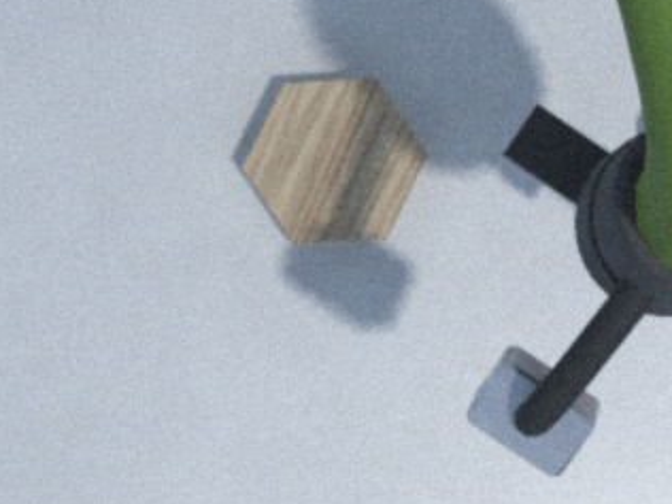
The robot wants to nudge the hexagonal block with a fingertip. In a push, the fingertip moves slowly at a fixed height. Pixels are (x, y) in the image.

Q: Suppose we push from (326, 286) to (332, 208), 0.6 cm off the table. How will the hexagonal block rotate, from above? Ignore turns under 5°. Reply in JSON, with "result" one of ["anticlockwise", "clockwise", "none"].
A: {"result": "none"}
